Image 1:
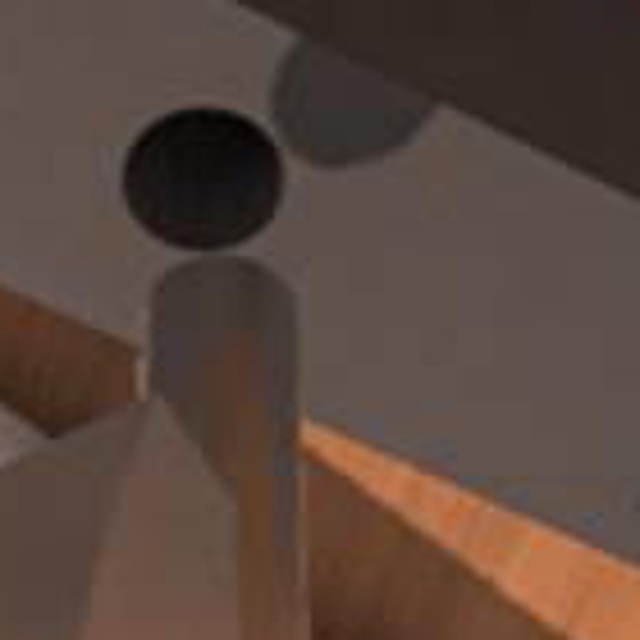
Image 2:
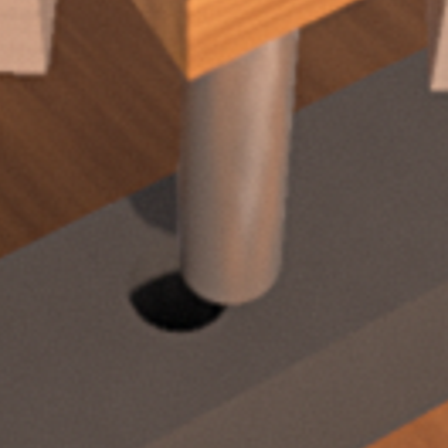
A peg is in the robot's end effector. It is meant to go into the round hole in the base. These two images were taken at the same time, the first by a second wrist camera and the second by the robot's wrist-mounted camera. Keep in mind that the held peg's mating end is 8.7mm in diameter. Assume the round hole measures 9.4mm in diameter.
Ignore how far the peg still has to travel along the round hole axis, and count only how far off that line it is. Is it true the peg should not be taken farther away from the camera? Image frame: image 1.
Yes
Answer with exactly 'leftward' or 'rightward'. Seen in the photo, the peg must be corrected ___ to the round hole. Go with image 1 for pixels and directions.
leftward
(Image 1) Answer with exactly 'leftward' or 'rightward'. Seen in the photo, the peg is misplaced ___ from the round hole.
rightward
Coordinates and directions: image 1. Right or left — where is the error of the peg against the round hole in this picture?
Right
